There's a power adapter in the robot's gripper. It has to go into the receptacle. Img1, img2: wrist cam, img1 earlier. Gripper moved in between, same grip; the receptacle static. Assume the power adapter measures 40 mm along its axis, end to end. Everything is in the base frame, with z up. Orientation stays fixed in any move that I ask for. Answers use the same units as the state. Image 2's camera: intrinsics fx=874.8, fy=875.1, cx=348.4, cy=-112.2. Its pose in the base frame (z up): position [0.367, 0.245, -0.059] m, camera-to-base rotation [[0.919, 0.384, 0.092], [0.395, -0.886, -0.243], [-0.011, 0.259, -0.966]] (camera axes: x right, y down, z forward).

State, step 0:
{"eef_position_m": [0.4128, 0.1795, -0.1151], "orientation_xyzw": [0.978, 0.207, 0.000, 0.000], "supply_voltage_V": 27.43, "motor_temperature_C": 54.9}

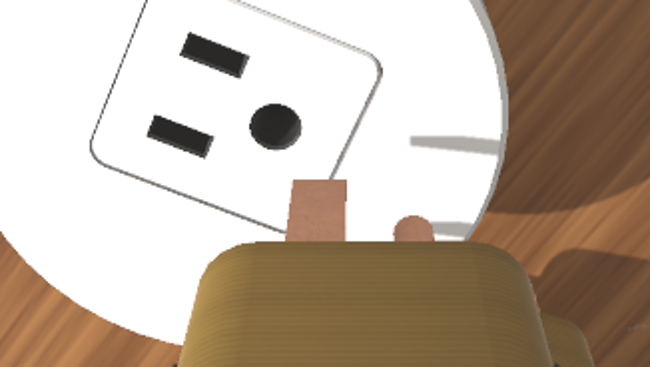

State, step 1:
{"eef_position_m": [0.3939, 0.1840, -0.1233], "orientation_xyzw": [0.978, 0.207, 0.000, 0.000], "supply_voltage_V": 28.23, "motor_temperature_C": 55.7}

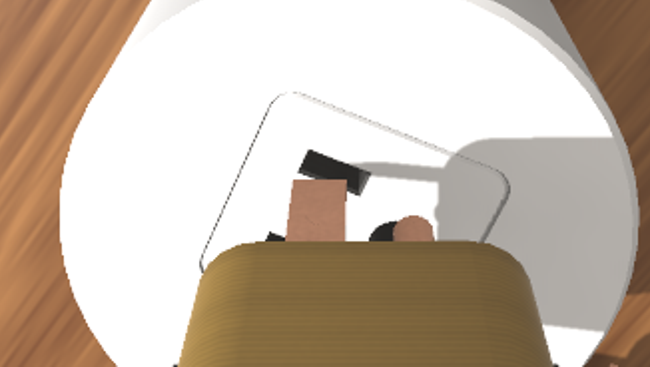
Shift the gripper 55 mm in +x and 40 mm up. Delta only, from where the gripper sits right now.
[0.0550, 0.0000, 0.0400]
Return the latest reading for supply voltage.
28.23 V
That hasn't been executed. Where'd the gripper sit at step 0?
[0.4128, 0.1795, -0.1151]
